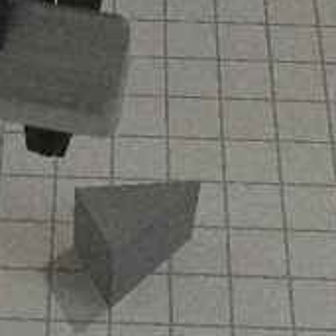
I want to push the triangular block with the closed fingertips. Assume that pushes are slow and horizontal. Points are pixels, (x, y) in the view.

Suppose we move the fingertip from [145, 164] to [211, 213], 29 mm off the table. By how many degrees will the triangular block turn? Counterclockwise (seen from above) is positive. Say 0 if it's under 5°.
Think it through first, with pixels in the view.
In the view, it goes mostly right.
The center of mass is at [127, 236]. Projected to the push's height, it's at [128, 228].
The push's line passes above the center of mass.
Pushing right, above the center of mass, turns it clockwise.
Answer: -19
